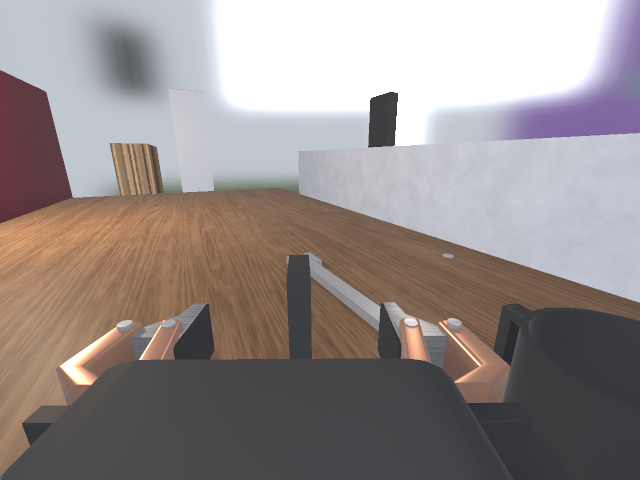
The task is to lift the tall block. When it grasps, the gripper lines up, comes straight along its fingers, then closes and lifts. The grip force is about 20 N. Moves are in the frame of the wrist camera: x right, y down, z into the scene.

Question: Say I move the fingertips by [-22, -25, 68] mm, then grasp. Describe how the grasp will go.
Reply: It's held firmly, and lifts cleanly.
